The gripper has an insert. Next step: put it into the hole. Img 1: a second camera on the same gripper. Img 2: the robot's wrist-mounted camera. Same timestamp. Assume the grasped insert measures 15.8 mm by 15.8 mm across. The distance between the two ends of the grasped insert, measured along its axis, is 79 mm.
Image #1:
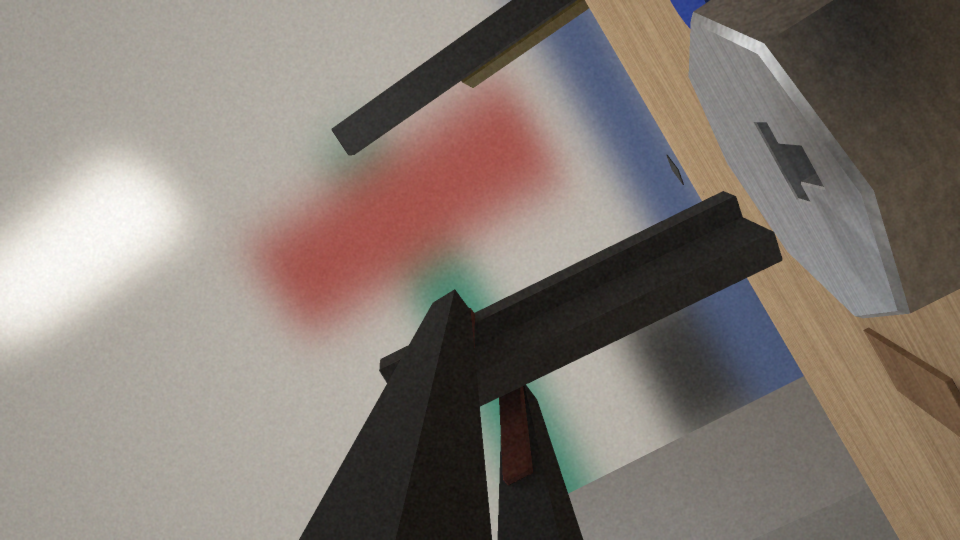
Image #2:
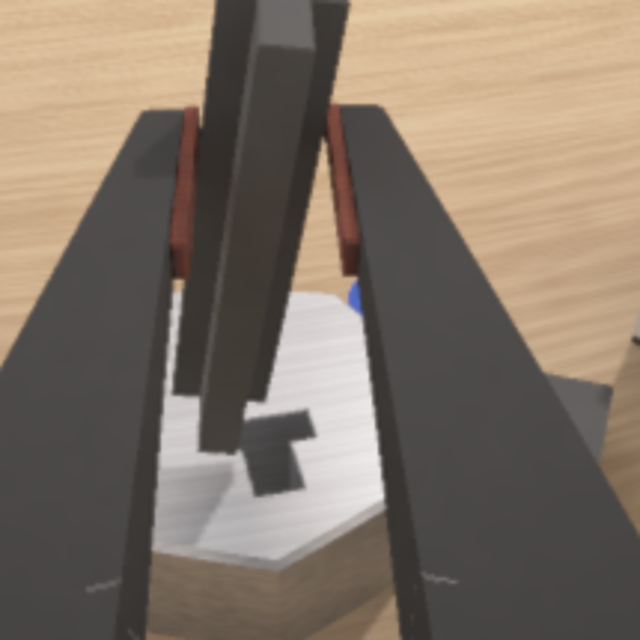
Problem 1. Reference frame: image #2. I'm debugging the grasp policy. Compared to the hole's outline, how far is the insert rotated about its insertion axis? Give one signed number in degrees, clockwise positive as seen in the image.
11°
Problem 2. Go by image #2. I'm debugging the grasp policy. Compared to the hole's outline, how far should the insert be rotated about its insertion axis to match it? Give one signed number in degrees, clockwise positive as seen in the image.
-11°
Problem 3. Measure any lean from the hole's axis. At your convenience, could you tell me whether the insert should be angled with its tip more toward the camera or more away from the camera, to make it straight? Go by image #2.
Toward
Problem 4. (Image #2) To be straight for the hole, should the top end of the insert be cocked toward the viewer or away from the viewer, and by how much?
Away from the viewer, 8°
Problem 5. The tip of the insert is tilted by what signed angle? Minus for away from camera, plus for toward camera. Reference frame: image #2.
-8°
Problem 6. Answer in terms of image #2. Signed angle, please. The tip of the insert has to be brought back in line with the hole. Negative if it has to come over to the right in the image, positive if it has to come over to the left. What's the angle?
-8°
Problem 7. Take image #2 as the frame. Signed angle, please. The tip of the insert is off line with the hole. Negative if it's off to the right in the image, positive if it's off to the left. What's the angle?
8°
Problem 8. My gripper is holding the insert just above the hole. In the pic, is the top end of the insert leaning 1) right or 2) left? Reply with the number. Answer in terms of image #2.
1
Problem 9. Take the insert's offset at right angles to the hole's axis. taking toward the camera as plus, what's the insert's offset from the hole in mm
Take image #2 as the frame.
+1.2 mm
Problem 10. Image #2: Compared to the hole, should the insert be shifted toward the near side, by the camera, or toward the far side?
Toward the far side, 1.2 mm.
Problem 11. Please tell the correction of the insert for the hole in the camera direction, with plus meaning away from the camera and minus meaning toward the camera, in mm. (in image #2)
+1.2 mm
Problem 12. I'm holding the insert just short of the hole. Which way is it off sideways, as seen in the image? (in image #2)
Left.
